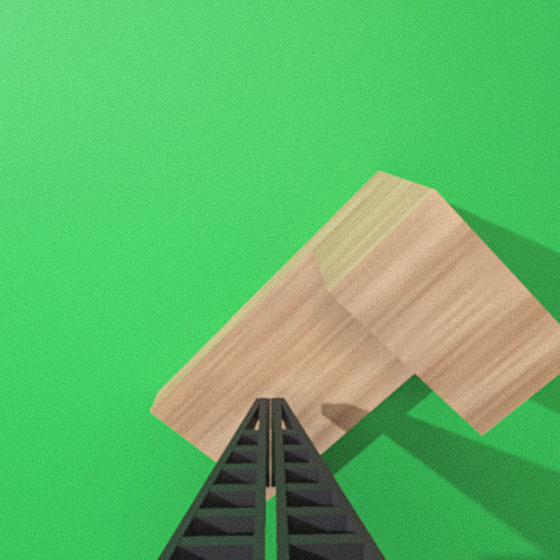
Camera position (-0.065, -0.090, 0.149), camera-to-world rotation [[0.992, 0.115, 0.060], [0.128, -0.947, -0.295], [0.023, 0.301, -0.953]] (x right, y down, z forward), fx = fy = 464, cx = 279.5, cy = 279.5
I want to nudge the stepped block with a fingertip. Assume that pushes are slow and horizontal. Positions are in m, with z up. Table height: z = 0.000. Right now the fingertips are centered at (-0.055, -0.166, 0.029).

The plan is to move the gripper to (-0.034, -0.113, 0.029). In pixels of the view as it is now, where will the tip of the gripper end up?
(375, 241)

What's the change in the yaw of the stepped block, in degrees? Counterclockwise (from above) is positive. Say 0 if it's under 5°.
-14

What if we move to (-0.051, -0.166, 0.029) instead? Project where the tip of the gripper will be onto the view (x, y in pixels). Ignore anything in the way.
(283, 405)

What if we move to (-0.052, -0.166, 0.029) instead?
(281, 404)
